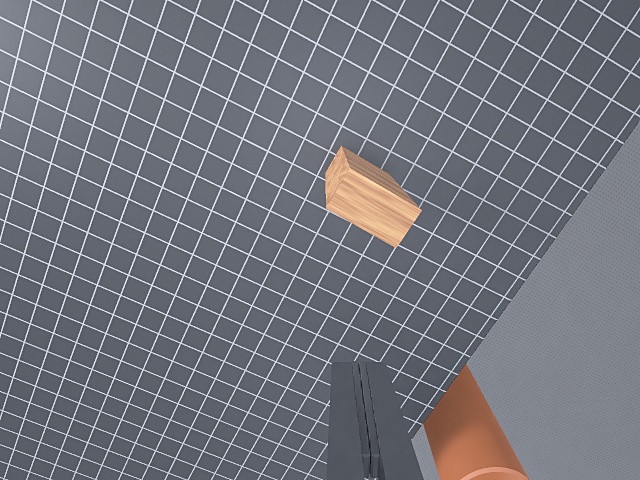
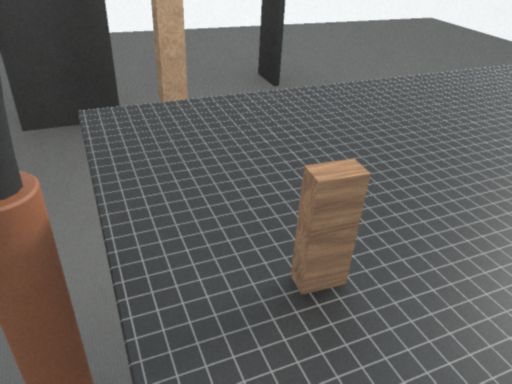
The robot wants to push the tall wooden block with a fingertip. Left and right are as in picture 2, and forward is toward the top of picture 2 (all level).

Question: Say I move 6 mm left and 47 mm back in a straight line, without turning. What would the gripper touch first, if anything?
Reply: Nothing
